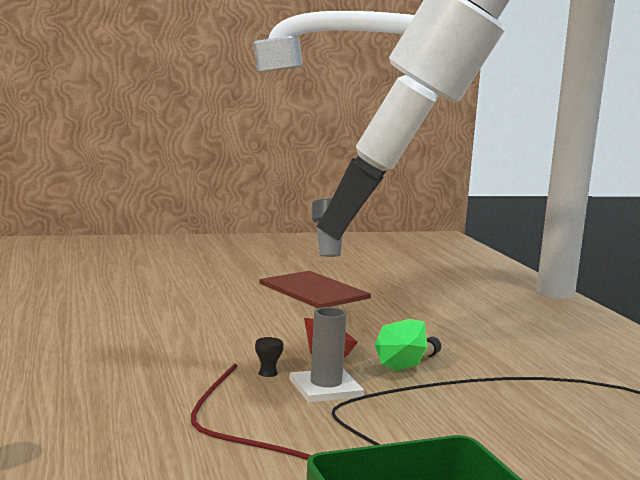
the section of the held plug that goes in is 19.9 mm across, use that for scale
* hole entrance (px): (330, 312)
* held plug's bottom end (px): (330, 255)
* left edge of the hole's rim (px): (317, 311)
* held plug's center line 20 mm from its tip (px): (330, 229)
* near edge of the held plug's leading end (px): (329, 254)
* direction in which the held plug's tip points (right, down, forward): [0.00, 0.99, -0.13]
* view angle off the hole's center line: 72°
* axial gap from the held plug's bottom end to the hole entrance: 45.7 mm
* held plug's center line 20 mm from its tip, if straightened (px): (331, 230)
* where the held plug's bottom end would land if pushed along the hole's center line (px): (326, 312)

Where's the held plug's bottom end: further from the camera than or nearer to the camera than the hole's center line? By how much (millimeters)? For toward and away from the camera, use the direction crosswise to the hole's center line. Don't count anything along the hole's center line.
Hard to tell from this view: somewhere between 9.0 mm nearer and 2.0 mm further. I'd look again from closer, or from another side.

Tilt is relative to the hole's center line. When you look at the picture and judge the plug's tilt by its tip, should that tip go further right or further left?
The tip should go further left.

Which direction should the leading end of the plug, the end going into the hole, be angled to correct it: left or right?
left

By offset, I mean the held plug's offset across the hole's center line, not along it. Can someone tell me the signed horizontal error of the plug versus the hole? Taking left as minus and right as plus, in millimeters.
-2.8 mm

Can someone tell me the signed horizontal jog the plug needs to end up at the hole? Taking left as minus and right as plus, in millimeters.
+2.8 mm

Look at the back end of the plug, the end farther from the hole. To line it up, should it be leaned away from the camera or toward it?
Toward it
